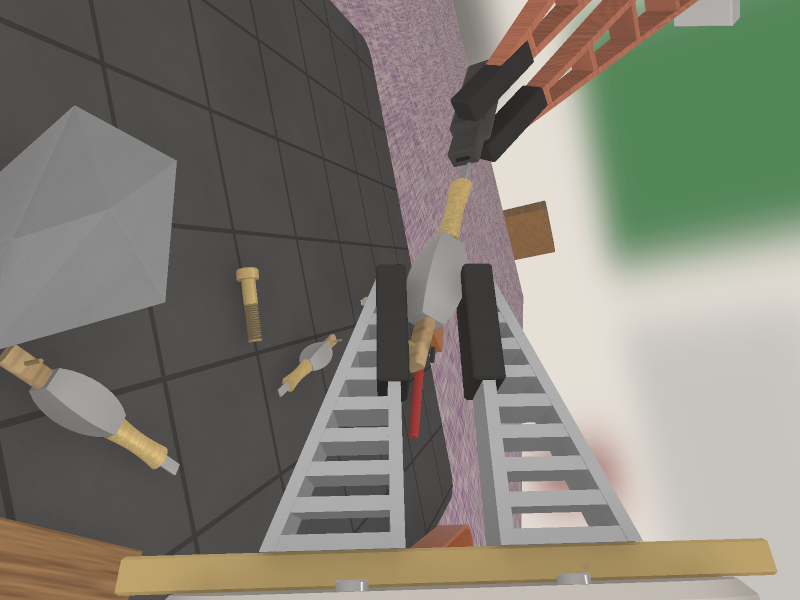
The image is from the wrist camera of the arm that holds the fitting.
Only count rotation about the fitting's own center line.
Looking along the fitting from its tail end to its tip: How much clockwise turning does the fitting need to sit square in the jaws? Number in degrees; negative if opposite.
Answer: -32
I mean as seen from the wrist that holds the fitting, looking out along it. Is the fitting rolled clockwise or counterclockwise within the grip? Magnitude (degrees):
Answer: 32 degrees clockwise
